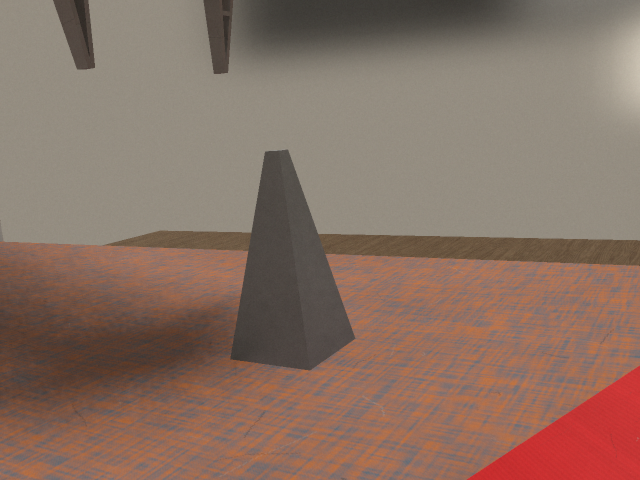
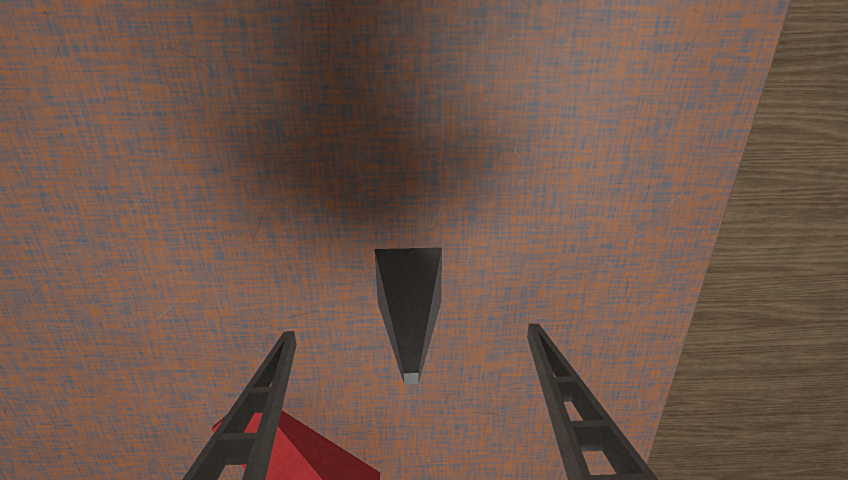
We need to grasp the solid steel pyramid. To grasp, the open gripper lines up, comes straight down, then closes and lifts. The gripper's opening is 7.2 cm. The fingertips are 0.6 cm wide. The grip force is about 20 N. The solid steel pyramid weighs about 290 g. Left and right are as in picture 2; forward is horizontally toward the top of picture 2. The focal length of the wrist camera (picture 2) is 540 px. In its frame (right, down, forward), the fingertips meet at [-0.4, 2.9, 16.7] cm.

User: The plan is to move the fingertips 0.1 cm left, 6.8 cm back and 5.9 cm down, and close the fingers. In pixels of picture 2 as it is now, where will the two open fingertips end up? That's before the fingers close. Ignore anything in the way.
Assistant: [331, 368] and [486, 363]

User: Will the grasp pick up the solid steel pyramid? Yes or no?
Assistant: No
